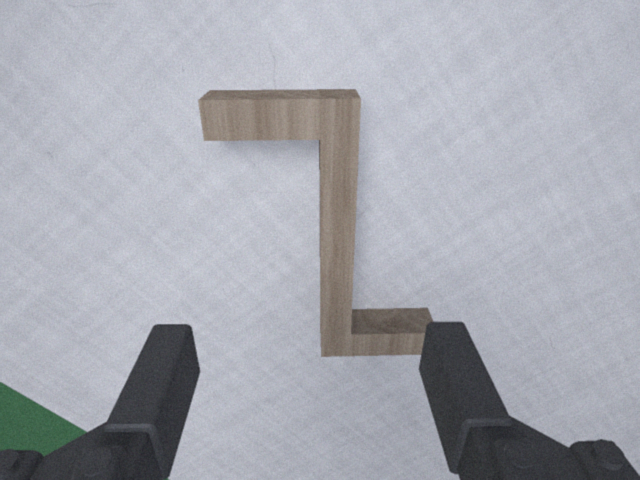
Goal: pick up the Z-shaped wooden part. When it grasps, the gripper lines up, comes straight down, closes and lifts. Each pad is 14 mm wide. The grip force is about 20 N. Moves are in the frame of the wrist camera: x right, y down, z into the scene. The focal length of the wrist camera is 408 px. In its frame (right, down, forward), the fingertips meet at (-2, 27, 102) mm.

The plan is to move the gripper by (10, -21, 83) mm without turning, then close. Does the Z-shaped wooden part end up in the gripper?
No

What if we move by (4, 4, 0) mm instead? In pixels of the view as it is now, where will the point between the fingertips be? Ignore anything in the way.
(327, 364)

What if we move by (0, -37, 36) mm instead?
(312, 211)

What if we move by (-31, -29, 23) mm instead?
(209, 234)

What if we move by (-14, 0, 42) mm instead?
(273, 316)

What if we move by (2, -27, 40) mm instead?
(319, 238)

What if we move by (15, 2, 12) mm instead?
(366, 344)
